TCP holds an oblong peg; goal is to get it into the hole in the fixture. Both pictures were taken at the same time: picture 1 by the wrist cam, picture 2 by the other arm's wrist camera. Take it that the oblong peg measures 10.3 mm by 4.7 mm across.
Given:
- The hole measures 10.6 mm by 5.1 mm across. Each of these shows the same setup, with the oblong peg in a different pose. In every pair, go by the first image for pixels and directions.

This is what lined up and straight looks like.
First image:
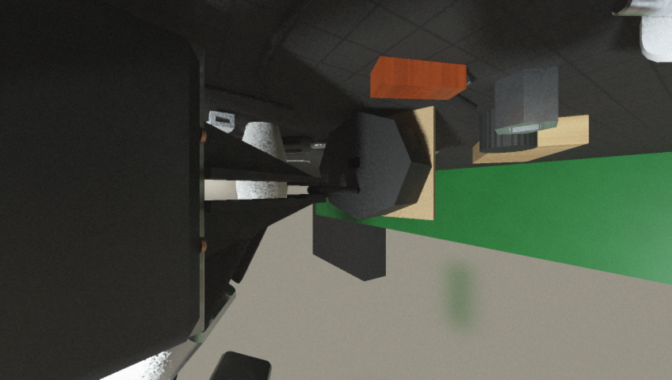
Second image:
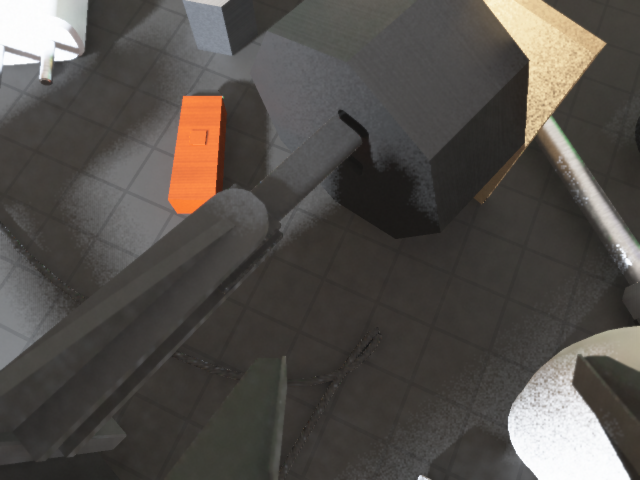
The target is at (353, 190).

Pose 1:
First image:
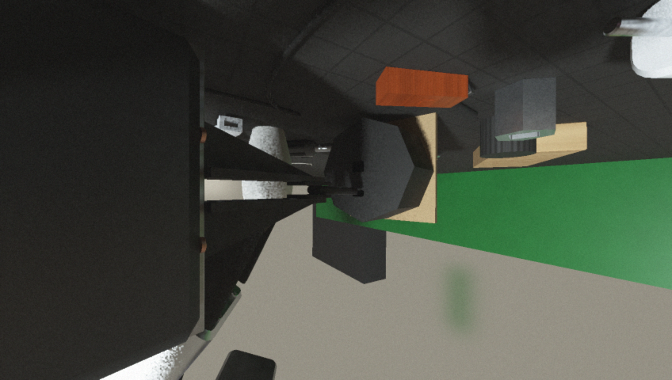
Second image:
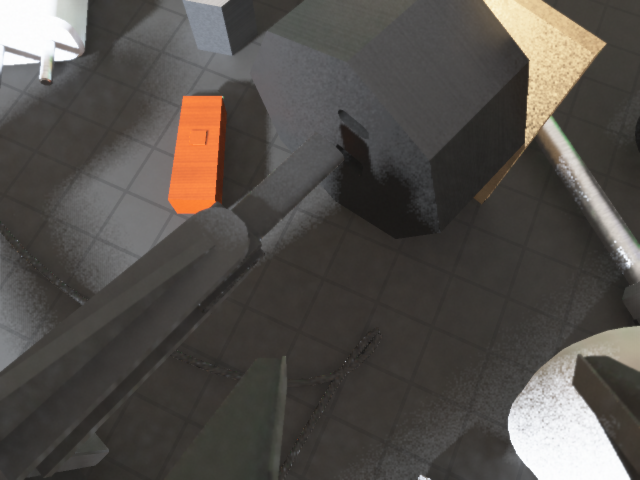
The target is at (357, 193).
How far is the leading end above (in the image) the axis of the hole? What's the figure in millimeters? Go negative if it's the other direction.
+1
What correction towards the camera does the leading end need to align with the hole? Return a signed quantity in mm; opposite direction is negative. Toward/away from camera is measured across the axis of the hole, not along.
-1
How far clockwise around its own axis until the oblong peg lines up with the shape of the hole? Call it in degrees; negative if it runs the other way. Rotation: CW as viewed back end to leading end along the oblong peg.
0.0
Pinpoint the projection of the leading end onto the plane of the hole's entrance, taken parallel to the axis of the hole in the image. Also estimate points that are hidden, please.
(358, 191)
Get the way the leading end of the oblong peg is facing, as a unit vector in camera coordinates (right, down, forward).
[0.63, 0.03, 0.77]

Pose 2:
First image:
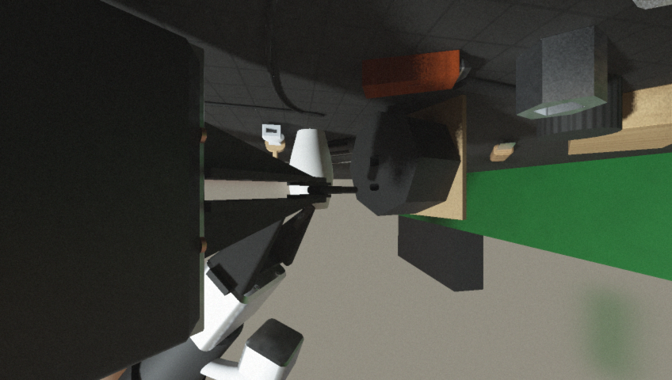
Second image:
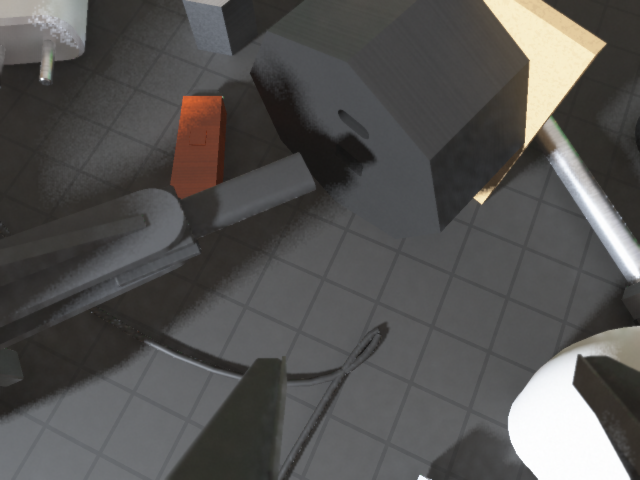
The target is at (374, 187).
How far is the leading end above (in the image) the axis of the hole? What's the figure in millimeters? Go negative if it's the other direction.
-2
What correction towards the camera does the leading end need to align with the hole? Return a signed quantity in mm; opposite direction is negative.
+1
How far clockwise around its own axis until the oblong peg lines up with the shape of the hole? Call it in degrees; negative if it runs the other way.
0.0
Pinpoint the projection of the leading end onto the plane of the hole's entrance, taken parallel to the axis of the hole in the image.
(372, 190)
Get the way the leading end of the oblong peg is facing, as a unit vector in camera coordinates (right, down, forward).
[0.63, 0.00, 0.77]

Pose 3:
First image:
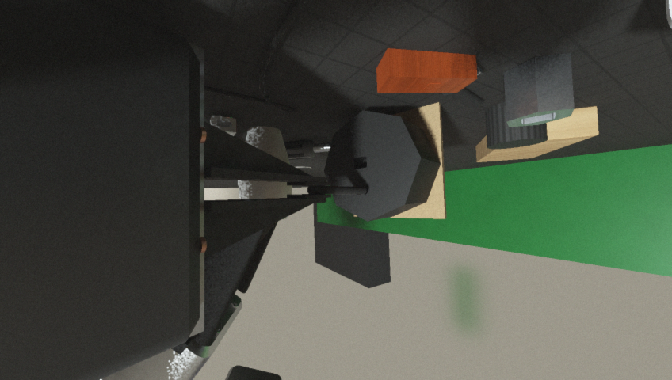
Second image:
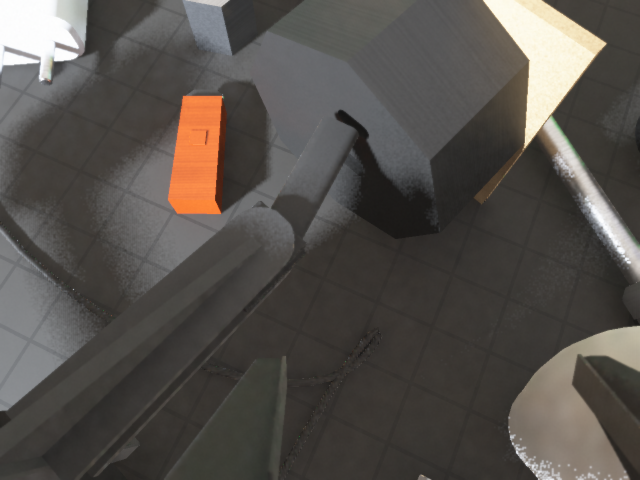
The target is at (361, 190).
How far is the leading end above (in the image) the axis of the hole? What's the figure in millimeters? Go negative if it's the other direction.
0
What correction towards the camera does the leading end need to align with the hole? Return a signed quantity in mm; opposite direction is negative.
-2
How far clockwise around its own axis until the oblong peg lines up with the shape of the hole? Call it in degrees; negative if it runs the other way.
-2.7
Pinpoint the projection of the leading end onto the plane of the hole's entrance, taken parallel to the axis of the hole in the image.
(363, 190)
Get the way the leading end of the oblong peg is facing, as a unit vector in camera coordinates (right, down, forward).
[0.83, 0.01, 0.55]

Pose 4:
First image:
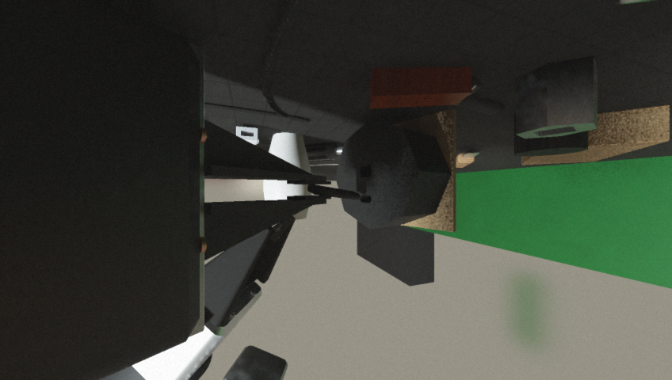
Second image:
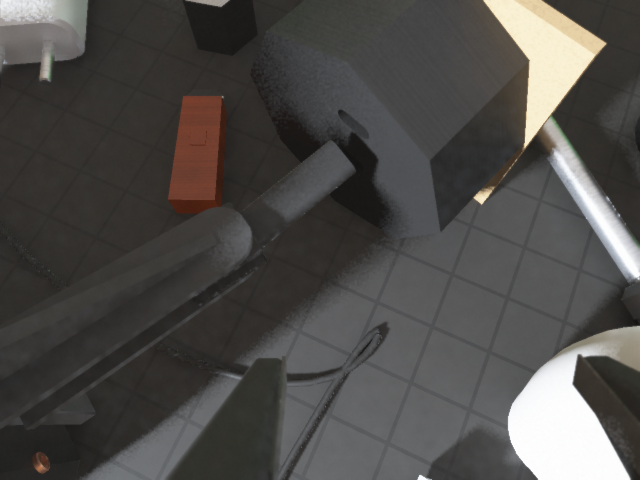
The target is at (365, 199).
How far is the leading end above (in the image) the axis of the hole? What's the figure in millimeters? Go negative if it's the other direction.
+3
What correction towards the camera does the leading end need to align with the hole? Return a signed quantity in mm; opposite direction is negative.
+3
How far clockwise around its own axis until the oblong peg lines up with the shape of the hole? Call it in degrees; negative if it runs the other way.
-16.1
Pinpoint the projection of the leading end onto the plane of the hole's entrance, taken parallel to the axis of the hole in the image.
(362, 195)
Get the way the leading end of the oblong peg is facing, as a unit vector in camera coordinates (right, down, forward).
[0.69, 0.11, 0.71]

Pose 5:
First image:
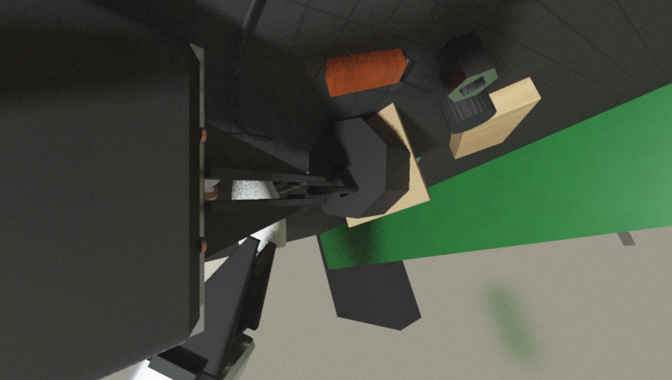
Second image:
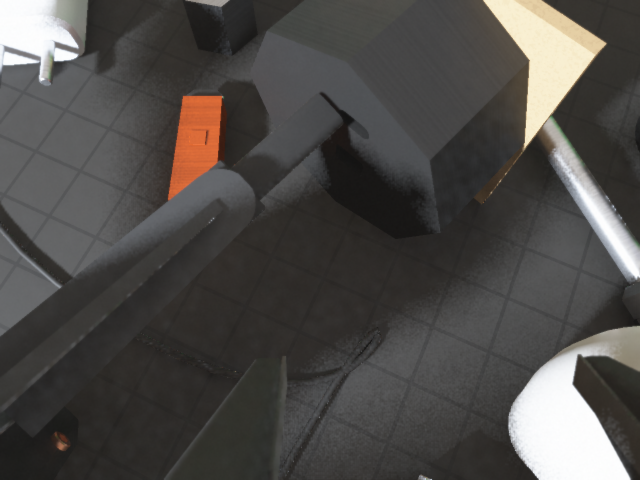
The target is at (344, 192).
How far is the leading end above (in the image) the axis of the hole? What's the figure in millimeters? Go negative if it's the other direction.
+2
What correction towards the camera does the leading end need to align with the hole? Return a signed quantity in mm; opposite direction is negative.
-7
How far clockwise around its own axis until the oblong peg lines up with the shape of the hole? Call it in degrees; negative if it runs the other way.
-18.0
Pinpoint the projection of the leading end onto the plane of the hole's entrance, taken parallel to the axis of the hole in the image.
(352, 190)
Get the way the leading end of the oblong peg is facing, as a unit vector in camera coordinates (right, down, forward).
[0.63, 0.00, 0.77]
